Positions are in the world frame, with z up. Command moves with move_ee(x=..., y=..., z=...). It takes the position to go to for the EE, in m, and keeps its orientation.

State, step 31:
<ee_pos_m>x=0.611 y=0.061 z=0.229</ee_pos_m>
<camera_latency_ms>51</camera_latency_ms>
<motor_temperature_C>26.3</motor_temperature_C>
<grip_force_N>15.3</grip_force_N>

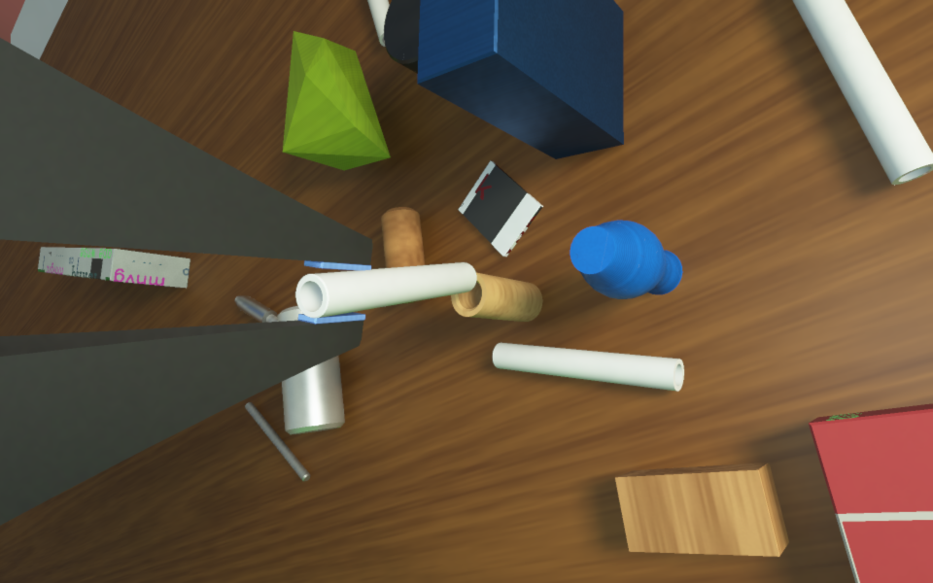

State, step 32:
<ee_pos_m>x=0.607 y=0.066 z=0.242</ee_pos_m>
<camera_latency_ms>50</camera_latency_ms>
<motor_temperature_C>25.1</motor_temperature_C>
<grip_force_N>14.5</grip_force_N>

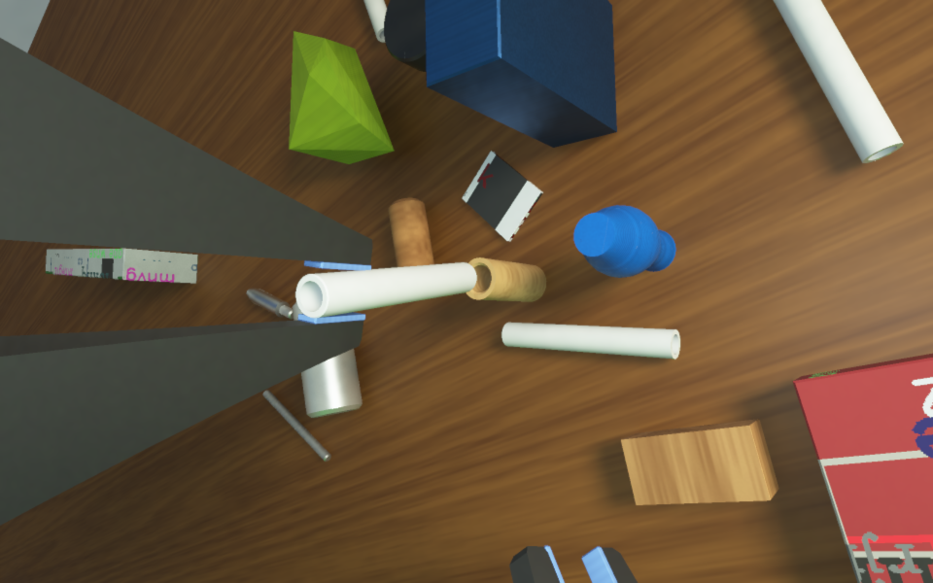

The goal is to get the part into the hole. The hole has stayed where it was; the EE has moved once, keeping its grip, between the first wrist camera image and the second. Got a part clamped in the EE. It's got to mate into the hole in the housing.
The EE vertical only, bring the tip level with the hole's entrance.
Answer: move_ee(x=0.607, y=0.066, z=0.224)

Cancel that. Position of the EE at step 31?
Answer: x=0.611 y=0.061 z=0.229

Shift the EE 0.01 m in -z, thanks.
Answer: move_ee(x=0.607, y=0.066, z=0.232)
